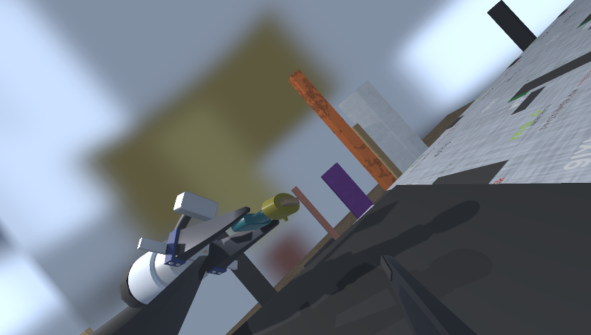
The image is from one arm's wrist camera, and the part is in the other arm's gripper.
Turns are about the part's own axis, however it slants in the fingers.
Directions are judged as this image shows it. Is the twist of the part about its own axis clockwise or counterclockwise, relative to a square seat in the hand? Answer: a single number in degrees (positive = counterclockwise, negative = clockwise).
21
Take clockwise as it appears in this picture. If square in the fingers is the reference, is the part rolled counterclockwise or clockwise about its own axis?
counterclockwise
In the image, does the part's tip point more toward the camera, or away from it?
toward
